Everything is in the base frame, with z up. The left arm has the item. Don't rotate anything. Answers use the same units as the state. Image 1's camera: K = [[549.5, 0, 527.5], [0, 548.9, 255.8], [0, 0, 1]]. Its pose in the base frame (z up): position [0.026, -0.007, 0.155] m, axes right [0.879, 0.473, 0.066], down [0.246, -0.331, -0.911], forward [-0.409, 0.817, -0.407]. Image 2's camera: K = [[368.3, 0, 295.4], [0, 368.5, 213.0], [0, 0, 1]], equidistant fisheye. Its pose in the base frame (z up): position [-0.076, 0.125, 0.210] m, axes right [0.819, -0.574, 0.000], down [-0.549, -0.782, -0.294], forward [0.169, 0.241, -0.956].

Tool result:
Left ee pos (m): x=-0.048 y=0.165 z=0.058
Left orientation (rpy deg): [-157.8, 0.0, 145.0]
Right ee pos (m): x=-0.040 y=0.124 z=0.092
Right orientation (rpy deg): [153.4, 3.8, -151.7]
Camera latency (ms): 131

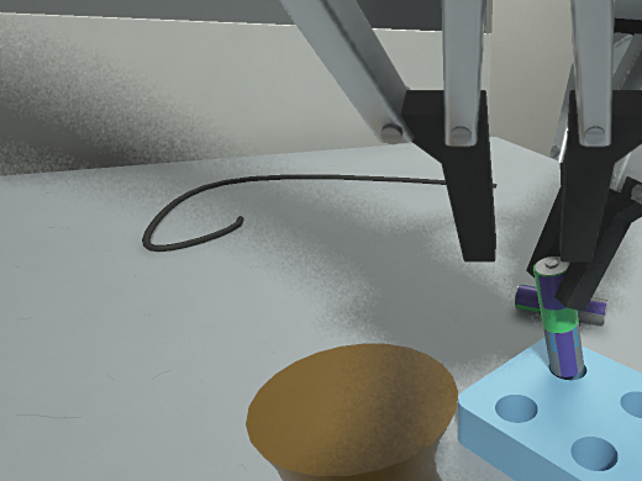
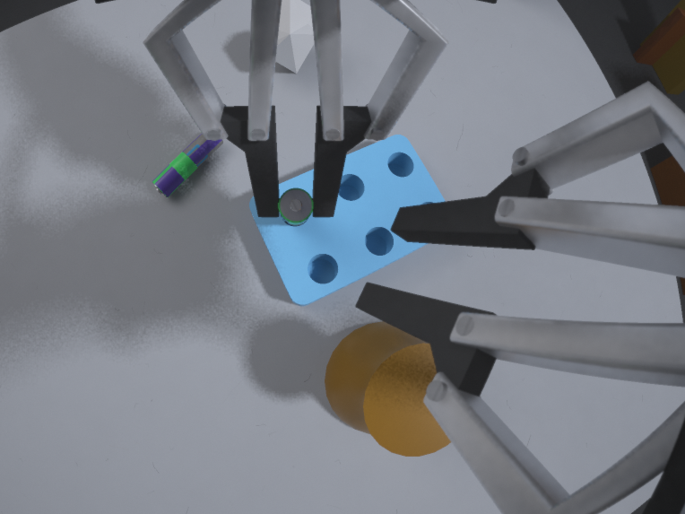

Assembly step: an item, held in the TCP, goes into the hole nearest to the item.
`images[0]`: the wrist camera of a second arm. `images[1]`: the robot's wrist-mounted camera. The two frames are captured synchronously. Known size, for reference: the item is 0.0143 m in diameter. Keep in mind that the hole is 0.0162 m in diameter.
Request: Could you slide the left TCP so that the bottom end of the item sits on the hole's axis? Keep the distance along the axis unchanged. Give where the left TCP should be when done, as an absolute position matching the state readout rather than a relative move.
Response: x=-0.048 y=0.166 z=0.058
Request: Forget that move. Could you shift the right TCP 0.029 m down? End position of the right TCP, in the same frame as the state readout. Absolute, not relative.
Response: x=-0.040 y=0.124 z=0.063
